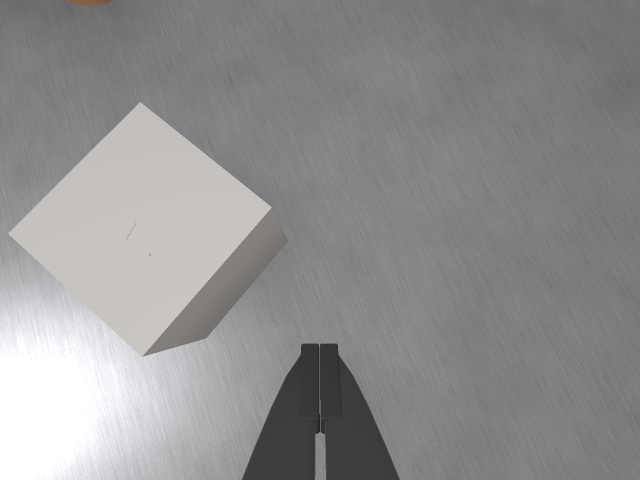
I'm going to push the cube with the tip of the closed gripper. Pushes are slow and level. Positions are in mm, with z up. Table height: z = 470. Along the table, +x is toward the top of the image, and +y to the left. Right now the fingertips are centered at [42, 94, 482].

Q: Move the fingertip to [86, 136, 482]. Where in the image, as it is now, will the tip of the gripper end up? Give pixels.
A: [215, 237]

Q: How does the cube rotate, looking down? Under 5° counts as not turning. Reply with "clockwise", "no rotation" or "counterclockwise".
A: counterclockwise

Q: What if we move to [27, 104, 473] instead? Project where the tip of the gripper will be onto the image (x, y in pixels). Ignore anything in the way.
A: [293, 387]
